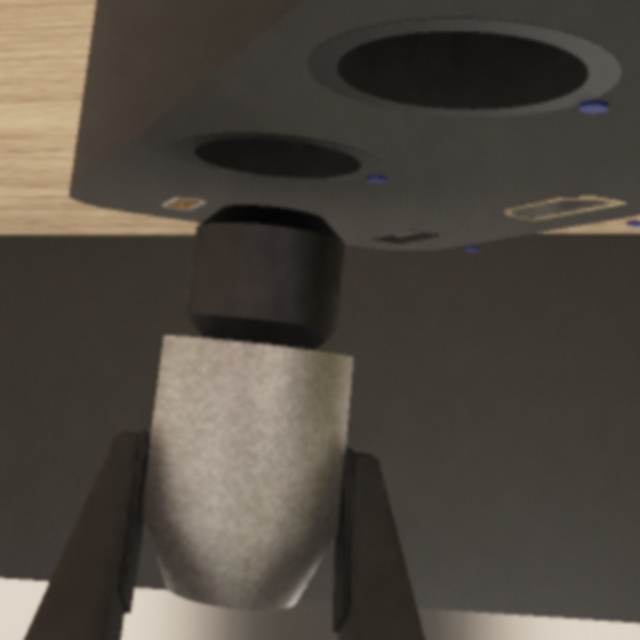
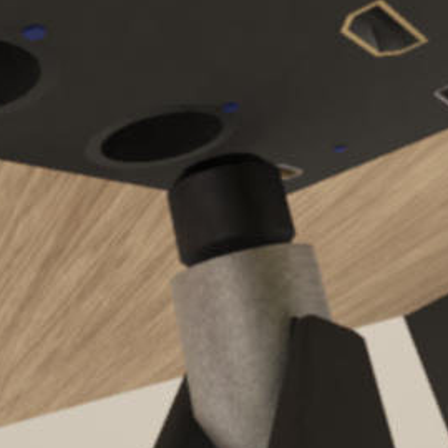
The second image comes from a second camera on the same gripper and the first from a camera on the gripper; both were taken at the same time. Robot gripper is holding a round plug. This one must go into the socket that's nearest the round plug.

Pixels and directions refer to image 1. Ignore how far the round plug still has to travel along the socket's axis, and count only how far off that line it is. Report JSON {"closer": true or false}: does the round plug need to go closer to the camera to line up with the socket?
{"closer": true}
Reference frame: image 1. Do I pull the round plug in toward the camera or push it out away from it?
Pull it in toward the camera, 8 mm.
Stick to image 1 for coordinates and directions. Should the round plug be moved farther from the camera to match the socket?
No
